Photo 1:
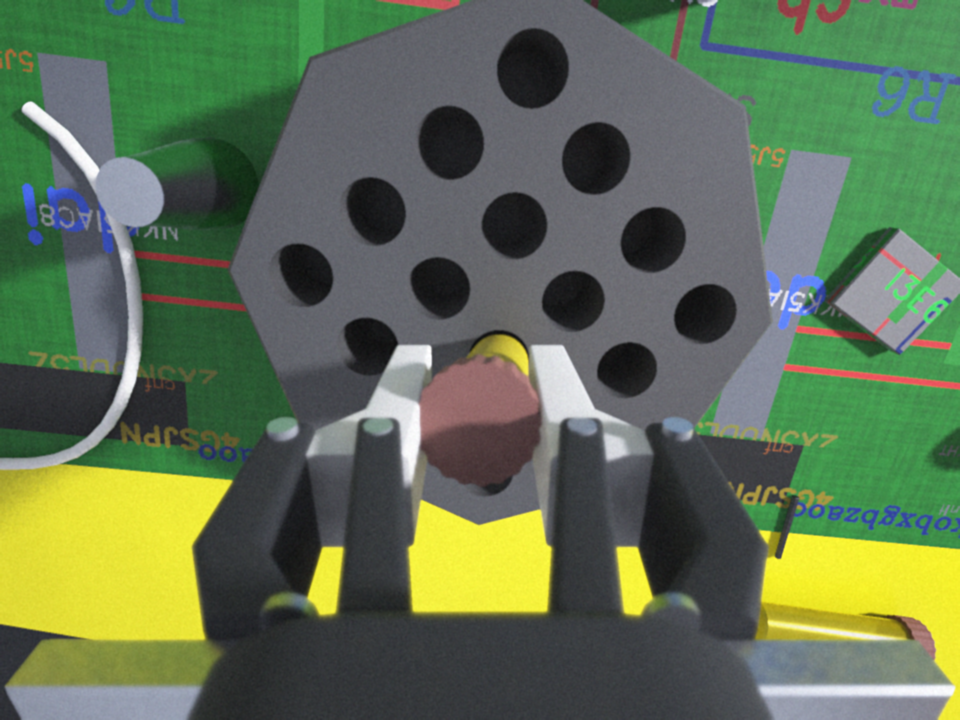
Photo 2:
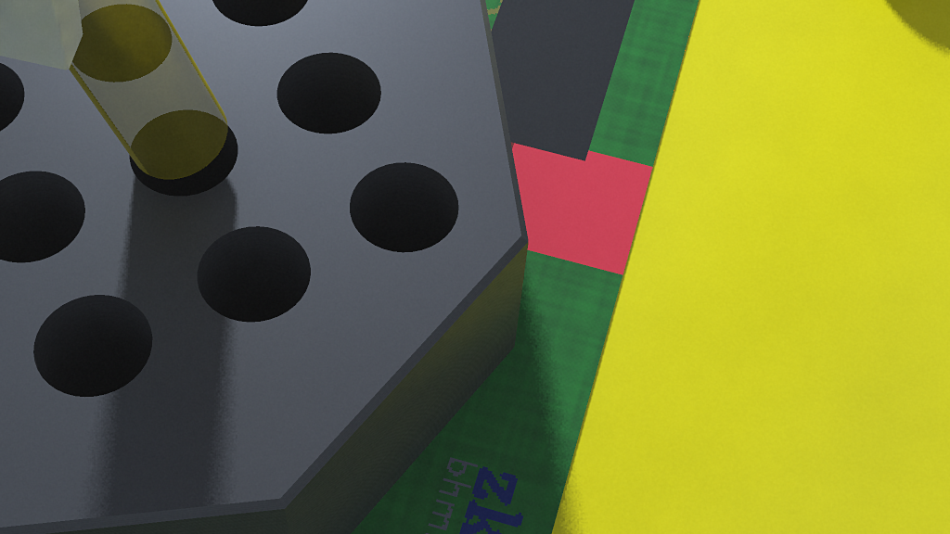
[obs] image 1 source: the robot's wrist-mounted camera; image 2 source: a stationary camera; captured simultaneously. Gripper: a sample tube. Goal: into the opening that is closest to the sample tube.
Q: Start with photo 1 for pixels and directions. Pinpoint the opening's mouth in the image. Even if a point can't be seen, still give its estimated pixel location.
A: (498, 359)

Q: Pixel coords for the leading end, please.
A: (499, 363)

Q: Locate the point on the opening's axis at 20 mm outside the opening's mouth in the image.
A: (501, 382)

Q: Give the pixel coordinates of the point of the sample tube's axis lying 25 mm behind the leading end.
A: (494, 375)

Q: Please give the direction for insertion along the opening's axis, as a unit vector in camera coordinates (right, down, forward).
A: [-0.01, -0.34, 0.94]

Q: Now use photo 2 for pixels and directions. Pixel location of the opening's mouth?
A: (183, 152)

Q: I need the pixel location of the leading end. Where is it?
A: (181, 139)

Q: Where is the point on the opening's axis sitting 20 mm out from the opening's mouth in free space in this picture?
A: (169, 83)

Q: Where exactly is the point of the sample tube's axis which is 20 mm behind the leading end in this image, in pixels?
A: (139, 75)

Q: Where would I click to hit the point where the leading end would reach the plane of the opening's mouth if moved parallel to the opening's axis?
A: (183, 152)

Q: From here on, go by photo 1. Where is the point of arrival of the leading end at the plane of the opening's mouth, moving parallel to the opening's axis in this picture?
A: (498, 359)

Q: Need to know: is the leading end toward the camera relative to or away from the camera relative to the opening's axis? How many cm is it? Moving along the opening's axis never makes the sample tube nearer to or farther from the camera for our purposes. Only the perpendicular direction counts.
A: 0.00 cm

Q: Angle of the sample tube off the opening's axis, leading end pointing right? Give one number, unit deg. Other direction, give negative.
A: 4

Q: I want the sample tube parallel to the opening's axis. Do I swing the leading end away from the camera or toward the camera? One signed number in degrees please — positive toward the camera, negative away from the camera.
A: 13

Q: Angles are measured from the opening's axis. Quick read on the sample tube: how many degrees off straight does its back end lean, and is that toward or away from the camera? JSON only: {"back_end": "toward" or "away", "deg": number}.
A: {"back_end": "toward", "deg": 13}

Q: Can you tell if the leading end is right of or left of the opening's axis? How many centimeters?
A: 0.01 cm left
